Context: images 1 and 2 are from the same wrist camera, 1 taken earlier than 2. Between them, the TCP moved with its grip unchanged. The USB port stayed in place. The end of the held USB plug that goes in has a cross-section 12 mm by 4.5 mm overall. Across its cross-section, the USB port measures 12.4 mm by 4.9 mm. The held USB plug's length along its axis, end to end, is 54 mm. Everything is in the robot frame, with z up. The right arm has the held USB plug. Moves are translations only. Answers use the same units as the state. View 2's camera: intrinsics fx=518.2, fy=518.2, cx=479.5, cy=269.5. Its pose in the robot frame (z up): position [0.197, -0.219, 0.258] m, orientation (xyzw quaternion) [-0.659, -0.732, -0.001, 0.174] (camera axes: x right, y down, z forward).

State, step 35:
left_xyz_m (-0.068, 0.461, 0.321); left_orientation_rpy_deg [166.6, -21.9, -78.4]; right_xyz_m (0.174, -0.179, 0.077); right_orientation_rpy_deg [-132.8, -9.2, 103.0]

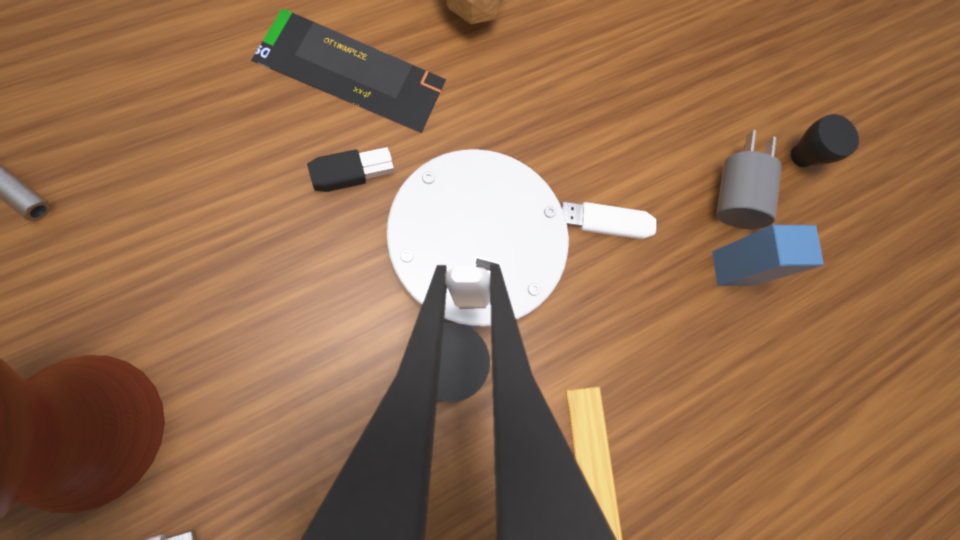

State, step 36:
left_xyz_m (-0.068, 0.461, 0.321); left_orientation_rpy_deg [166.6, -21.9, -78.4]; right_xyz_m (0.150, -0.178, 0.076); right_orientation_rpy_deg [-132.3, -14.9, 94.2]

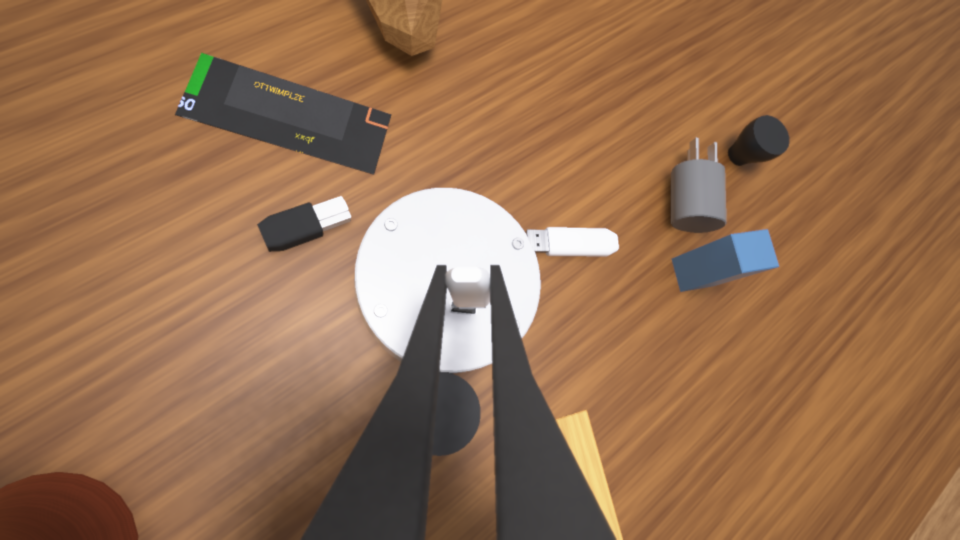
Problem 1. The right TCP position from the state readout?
(0.150, -0.178, 0.076)
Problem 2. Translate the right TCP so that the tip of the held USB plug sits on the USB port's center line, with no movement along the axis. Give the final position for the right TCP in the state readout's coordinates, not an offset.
(0.148, -0.177, 0.076)
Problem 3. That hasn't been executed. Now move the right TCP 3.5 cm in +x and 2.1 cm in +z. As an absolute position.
(0.185, -0.178, 0.097)
